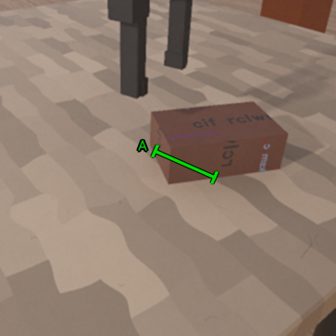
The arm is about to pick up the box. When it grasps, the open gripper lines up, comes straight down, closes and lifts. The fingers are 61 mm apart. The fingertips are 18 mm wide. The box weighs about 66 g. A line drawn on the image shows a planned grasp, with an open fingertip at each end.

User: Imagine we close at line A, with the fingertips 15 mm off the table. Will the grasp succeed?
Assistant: No.
